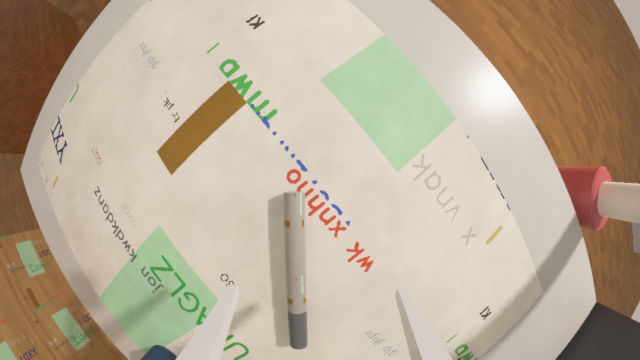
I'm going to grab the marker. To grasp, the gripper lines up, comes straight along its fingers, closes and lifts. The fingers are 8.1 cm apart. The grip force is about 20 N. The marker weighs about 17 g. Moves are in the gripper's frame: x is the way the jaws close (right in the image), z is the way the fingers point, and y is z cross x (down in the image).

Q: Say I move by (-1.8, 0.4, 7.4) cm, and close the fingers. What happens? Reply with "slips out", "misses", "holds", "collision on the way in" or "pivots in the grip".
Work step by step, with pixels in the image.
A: Open fingertips: (244, 221) and (348, 224)
Their height above the table: 0.9 cm
Way in: clear.
The fingers overlap it by 0.8 cm from their tips.
Width at the pads: 1.5 cm
Once gripped, the pads press on it about 5° from head-on.
Weight: about 17 g
Center of mass: (295, 278)
The pads can hold that.
Answer: holds
